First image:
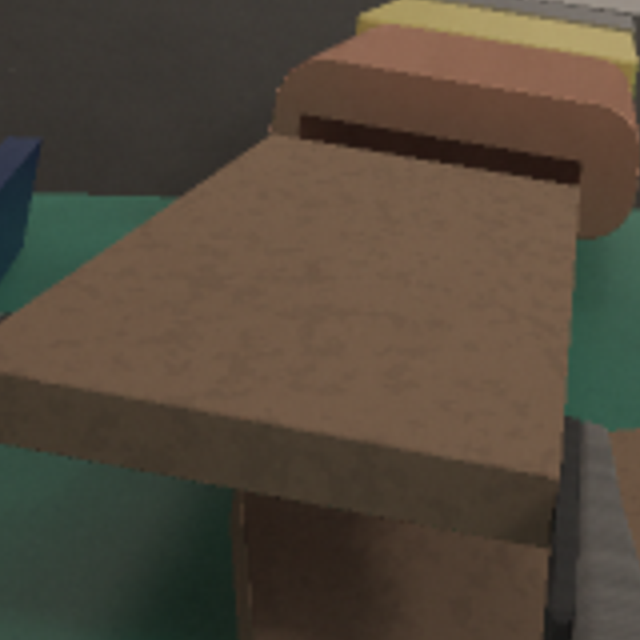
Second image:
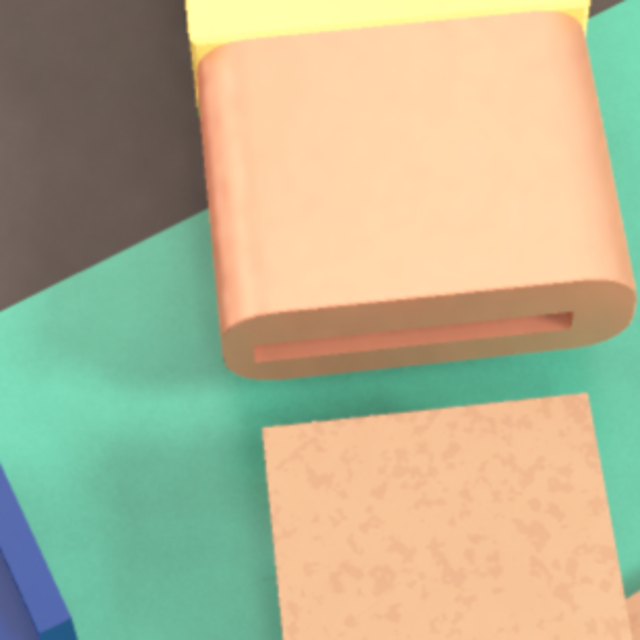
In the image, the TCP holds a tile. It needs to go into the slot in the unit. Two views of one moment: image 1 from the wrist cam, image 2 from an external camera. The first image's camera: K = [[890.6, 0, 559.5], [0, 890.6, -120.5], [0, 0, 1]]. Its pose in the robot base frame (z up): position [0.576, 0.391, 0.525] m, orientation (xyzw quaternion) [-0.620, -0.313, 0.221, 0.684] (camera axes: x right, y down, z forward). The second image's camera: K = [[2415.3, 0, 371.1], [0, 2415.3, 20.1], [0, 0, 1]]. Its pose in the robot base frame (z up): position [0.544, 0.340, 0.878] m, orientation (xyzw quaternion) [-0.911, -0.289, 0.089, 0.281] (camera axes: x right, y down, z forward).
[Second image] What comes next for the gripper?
It's lined up and straight, so push it straight in.

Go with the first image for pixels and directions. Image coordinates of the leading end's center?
(422, 177)

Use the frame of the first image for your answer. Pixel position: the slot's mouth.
(438, 154)

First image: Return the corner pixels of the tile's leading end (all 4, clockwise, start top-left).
(272, 133), (580, 186), (574, 222), (266, 169)

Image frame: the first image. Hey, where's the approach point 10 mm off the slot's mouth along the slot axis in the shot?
(428, 168)

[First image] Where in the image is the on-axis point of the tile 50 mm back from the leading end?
(347, 291)

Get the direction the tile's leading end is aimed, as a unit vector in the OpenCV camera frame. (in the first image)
[0.04, 0.03, 1.00]

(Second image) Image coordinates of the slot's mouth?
(414, 336)

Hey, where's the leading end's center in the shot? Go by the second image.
(425, 417)

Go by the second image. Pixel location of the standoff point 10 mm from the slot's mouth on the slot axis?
(420, 385)

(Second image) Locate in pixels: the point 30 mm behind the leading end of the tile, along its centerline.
(447, 573)

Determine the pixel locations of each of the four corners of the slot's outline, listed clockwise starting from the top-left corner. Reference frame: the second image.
(253, 345), (573, 311), (571, 328), (255, 362)

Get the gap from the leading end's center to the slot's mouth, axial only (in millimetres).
17 mm

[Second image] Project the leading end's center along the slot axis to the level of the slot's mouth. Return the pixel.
(413, 337)

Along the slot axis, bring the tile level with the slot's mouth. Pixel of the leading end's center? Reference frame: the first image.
(437, 154)
